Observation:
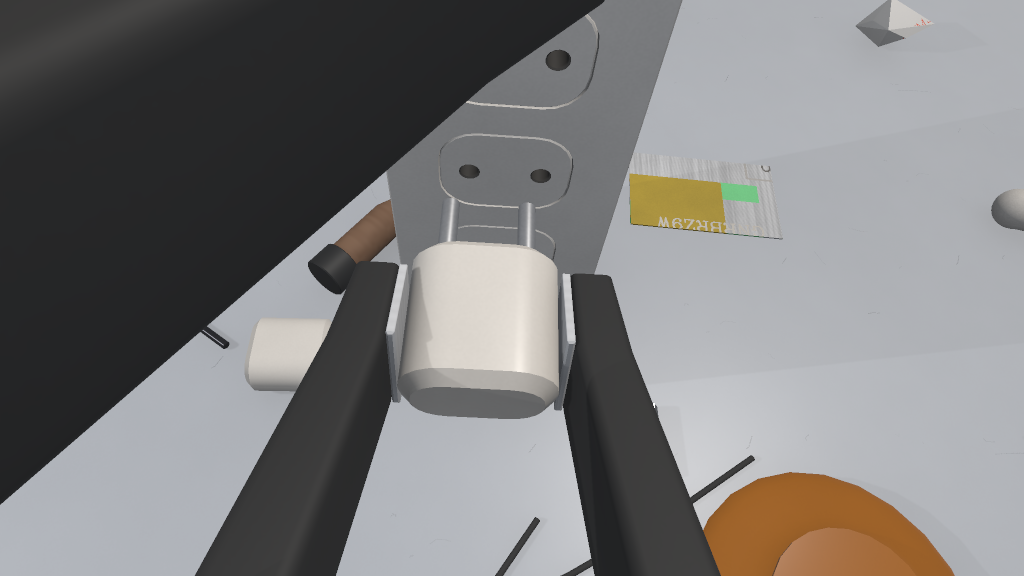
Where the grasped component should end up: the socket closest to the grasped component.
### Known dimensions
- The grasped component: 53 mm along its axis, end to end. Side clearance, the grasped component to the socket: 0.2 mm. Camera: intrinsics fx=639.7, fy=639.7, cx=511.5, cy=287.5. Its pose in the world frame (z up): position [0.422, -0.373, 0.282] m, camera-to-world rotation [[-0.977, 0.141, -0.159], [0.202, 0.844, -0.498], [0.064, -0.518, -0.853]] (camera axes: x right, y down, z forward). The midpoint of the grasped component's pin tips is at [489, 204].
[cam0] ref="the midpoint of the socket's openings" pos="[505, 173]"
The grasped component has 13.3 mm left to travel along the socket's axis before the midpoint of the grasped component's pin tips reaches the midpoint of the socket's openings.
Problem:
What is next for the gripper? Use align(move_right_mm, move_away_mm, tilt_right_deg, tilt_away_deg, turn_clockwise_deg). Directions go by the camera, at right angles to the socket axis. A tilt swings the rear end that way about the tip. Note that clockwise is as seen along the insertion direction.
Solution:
align(3.7, 3.4, 0, 0, 0)
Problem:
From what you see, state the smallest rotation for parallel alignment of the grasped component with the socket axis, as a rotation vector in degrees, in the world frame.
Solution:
[0, 0, 0]
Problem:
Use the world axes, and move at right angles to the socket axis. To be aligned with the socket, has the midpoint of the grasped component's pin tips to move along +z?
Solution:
No
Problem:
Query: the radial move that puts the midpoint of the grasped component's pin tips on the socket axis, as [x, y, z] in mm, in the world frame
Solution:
[-3.6, 0.9, -3.4]
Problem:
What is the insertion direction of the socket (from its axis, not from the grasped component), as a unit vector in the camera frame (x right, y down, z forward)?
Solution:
[0.03, -0.85, 0.52]
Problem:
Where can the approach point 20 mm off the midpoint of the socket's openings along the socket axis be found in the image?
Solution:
[502, 234]
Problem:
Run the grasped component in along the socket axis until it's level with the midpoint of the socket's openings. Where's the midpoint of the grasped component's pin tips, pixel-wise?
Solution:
[491, 164]
